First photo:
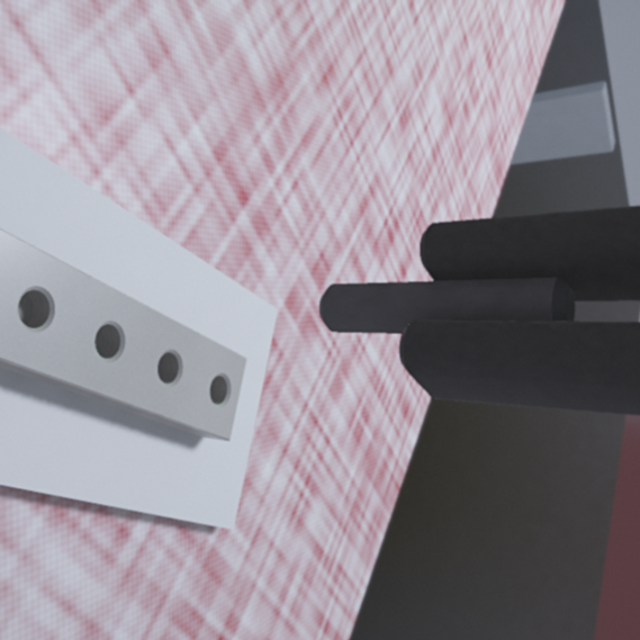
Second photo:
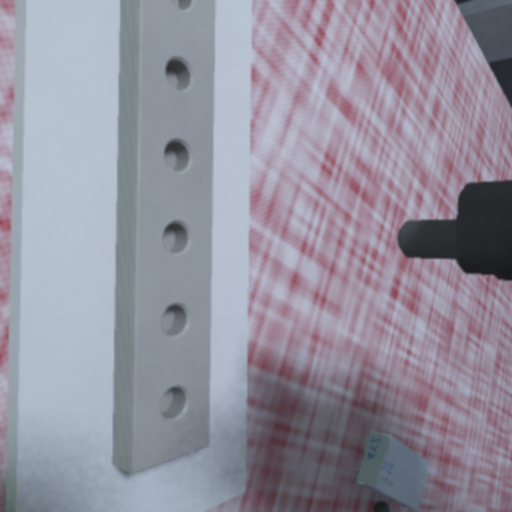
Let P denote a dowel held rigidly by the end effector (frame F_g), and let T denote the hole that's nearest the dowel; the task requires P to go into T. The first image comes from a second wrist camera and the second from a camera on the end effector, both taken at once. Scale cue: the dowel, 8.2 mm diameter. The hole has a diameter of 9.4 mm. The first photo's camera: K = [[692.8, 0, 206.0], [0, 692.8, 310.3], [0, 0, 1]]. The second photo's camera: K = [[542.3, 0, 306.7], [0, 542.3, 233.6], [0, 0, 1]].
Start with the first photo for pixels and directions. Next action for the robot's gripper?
It's lined up and straight, so guide it straight in.
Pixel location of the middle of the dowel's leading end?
(326, 308)
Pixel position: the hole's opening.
(36, 309)
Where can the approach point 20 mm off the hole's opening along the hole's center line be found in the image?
(92, 309)
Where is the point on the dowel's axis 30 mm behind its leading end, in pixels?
(514, 307)
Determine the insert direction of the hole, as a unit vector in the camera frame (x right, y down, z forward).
[-0.77, 0.00, 0.63]
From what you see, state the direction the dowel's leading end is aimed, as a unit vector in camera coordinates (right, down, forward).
[-0.78, 0.00, 0.63]
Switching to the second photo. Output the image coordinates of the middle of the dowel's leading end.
(403, 239)
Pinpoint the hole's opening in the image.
(177, 238)
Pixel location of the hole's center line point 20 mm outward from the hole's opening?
(220, 238)
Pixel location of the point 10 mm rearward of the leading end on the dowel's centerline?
(446, 239)
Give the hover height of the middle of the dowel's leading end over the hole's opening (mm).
79.2 mm
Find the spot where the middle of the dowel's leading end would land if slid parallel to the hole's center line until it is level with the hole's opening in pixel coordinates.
(177, 238)
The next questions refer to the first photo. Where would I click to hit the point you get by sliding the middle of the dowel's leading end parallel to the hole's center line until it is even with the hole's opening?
(36, 308)
